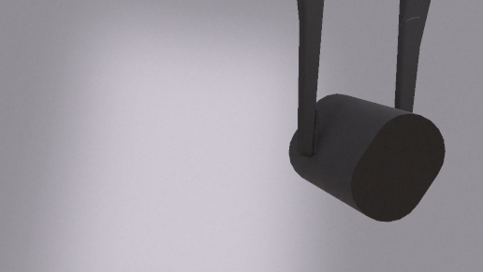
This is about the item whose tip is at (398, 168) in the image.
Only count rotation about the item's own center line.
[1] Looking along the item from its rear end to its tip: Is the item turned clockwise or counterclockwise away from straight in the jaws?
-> counterclockwise
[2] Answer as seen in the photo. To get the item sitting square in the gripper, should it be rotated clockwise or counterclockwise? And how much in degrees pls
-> counterclockwise, 23.2 degrees
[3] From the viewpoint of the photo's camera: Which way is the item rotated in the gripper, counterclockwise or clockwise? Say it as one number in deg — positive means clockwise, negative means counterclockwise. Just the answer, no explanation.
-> 23.2
